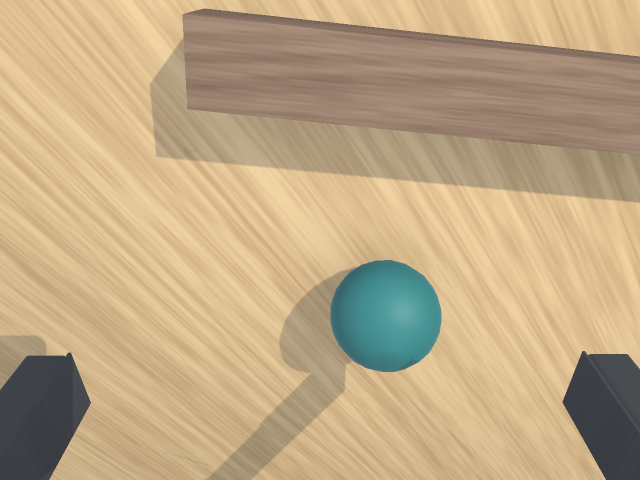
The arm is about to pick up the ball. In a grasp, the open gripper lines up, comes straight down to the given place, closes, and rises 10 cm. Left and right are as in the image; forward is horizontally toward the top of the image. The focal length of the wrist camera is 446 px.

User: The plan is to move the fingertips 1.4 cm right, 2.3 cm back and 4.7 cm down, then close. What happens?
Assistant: It's held firmly, and lifts cleanly.

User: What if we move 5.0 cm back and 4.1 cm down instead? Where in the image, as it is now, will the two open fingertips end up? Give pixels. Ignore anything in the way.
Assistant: [173, 388] and [475, 387]

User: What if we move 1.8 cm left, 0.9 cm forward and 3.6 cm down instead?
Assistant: [70, 255] and [453, 253]
